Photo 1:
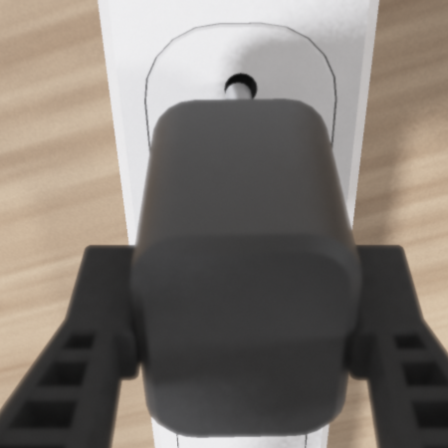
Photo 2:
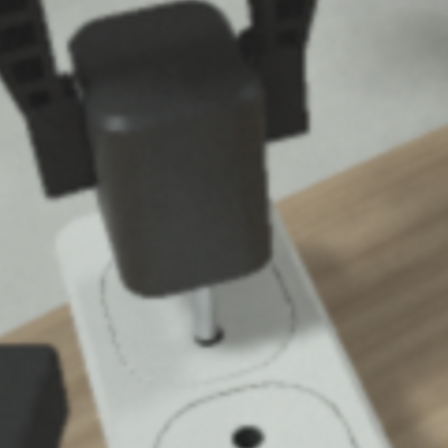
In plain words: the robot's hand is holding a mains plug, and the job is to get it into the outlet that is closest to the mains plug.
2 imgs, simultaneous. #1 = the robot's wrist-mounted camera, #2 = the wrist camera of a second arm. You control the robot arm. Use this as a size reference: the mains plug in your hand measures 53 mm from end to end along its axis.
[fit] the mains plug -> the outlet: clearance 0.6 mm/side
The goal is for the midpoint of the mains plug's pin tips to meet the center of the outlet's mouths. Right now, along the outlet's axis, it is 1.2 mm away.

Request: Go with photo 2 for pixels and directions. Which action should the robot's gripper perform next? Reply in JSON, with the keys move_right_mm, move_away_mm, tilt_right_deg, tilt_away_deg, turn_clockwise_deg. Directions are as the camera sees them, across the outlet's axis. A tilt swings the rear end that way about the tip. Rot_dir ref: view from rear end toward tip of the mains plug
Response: {"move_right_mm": 0.4, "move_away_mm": 0.4, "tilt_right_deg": 0, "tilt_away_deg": 0, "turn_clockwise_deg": 0}
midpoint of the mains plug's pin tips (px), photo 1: (238, 144)
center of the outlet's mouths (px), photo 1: (241, 139)
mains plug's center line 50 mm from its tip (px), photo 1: (245, 338)
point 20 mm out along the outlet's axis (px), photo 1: (243, 200)
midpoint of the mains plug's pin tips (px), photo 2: (193, 298)
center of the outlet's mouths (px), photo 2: (195, 300)
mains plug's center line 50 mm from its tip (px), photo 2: (161, 69)
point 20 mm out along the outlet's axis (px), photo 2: (184, 218)
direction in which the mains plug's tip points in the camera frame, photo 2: [0.01, 0.63, 0.78]
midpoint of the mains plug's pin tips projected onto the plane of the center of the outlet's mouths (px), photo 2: (193, 302)
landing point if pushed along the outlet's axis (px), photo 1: (238, 141)

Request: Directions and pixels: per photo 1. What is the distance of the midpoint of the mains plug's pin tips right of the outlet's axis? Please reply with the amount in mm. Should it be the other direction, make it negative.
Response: -0.5
